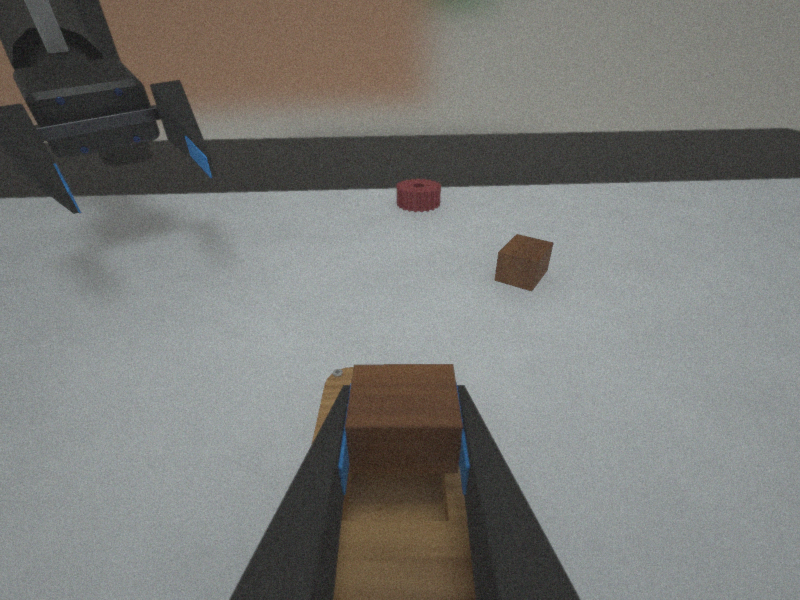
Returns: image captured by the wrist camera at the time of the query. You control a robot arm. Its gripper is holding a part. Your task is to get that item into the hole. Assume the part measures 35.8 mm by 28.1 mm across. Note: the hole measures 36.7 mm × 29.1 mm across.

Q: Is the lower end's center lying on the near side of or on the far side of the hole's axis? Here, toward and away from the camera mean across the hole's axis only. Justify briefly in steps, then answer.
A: Lower end at (404, 439), hole at (395, 481)
Gap along the axis ≈ 15.8 mm
Pushed straight in, it lands at (404, 466)
Its miss has a component of 15.8 px to the far side
Scale that way ≈ 2.39 px/mm
Offset = 15.8 / 2.39 = 6.6 mm
Final answer: far side

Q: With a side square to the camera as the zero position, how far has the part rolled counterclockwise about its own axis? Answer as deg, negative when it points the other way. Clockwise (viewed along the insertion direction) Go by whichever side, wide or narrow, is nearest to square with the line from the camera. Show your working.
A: Across its lower end, its midline runs from (354, 439) to (453, 439)
Square to the camera, that would run from (354, 439) to (453, 438)
So it's rolled about 0°
Final answer: 0

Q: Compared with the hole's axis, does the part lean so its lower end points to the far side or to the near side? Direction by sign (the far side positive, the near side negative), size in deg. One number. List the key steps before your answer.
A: If it were straight, the part would be seen about 38° from end-on
It's seen about 38° from end-on
Its tail end leans 38 - 38 = 0°
Final answer: 0
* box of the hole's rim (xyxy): [341, 448, 449, 521]
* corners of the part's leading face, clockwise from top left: (358, 409), (449, 409), (457, 474), (350, 474)
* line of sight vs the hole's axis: 33 deg
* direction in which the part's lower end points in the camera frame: [0.01, 0.84, 0.55]
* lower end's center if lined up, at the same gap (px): (395, 455)
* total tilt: 0 deg
